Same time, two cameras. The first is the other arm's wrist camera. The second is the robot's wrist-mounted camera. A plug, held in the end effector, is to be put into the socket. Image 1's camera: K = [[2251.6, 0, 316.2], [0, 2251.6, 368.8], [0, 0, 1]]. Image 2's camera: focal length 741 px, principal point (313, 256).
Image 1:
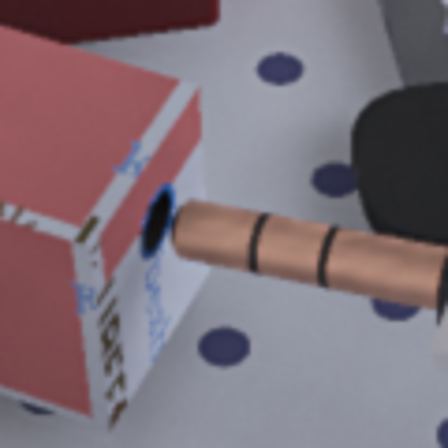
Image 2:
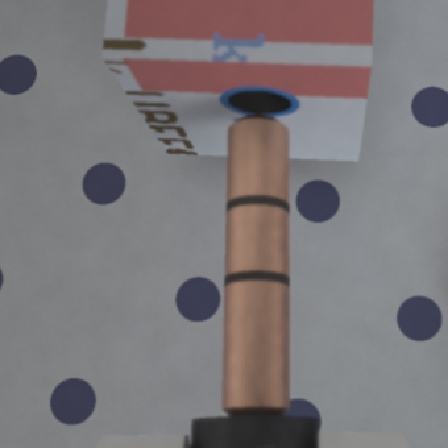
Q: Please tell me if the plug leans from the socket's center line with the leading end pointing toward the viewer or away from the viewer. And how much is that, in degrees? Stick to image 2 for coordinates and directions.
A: Away, 6°

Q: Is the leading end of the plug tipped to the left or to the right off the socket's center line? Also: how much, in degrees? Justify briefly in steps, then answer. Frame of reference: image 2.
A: Leading end at (258, 123)
30 mm back along its center line: (255, 419)
If it were straight, that would be at (240, 419)
The difference has a component of 14.9 px to the right
At about 10.58 px/mm, that's 14.9 / 10.58 = 1.4 mm
Its rear end leans asin(1.4 / 30) = 3° that way, so its leading end points to the left
So: Left, 3°

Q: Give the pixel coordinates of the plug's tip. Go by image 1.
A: (178, 227)

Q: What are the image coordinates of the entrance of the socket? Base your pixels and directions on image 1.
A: (157, 221)

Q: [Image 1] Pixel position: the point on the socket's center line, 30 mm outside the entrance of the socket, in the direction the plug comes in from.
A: (427, 307)

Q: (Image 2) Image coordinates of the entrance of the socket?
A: (259, 102)

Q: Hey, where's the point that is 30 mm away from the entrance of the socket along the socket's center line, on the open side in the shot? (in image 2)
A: (242, 394)

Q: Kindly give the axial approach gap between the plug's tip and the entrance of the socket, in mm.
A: 2.4 mm

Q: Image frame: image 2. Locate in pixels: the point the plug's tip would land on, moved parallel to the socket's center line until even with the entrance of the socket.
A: (259, 101)

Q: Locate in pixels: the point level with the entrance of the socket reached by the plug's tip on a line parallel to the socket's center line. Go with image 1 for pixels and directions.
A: (157, 220)

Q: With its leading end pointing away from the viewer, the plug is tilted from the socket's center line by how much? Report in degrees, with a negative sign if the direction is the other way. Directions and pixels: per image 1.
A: 2

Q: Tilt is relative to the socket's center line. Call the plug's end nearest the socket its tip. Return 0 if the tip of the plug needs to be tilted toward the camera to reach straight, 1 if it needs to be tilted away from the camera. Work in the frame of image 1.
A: 0
